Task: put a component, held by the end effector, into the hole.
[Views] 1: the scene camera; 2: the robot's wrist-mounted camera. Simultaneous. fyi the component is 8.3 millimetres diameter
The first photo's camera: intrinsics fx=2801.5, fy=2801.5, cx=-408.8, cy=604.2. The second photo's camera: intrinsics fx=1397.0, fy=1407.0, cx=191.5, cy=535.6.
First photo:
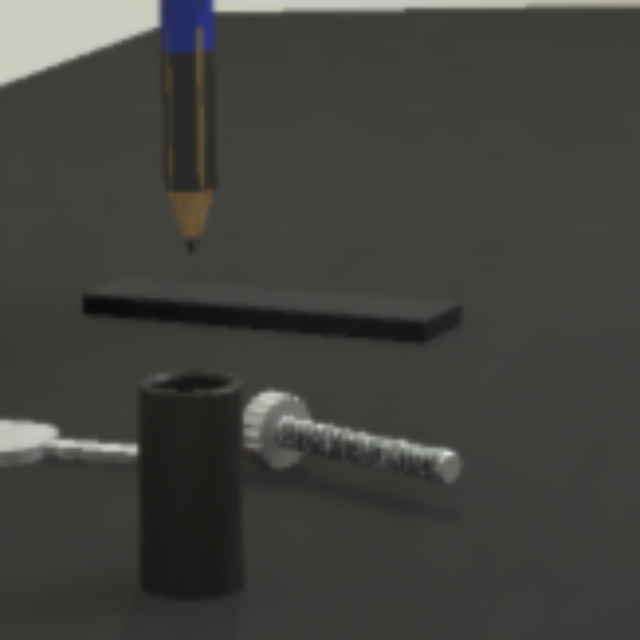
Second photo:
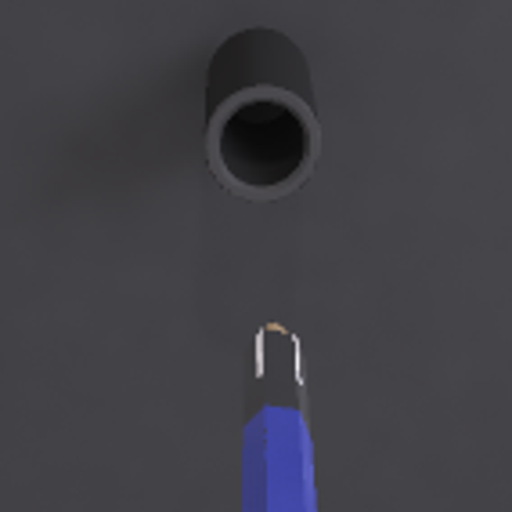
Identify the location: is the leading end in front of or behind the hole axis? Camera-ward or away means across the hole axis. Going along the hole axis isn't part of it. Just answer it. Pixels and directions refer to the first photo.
in front
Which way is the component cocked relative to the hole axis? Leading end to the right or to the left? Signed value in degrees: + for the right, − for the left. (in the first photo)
1
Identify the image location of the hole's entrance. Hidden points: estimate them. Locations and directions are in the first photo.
(189, 381)
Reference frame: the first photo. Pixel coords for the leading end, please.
(192, 252)
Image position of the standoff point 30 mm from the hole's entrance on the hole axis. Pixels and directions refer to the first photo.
(187, 201)
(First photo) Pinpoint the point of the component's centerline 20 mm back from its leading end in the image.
(189, 125)
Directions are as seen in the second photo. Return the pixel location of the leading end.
(272, 323)
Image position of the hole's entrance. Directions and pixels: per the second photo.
(262, 146)
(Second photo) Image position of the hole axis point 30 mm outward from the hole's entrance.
(267, 218)
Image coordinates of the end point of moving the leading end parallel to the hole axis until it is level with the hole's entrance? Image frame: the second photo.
(268, 256)
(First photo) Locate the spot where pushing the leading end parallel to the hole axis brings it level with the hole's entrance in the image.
(193, 406)
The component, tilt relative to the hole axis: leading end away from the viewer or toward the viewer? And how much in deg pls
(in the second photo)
0 degrees
